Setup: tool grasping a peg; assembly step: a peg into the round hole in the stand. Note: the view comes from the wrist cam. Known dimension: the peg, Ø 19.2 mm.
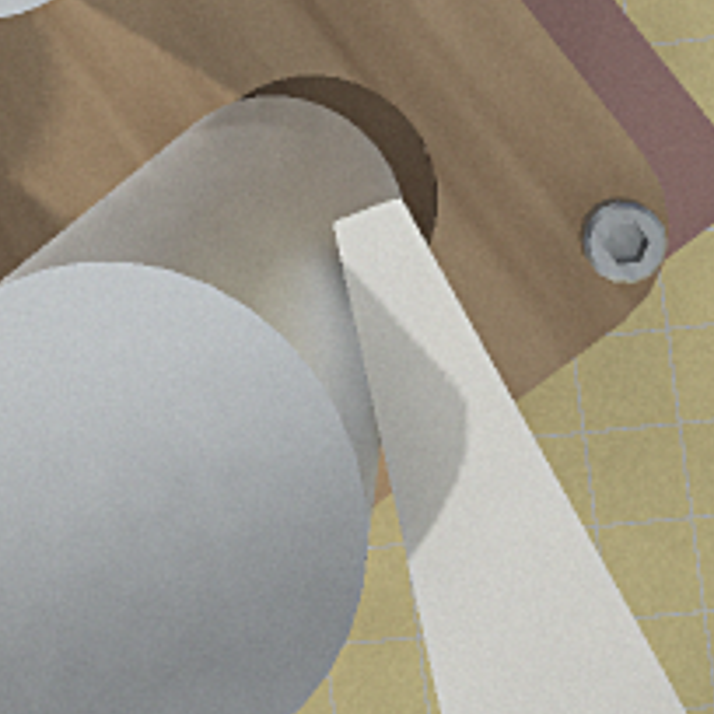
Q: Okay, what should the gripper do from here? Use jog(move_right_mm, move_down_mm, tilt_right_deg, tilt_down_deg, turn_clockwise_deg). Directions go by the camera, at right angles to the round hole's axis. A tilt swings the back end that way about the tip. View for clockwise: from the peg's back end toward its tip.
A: jog(3.5, 0.2, 8, 5, 0)
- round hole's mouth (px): (313, 197)
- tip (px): (276, 224)
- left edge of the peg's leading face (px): (151, 218)
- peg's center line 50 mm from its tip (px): (174, 408)
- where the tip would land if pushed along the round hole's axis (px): (270, 194)
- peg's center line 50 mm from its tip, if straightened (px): (331, 503)
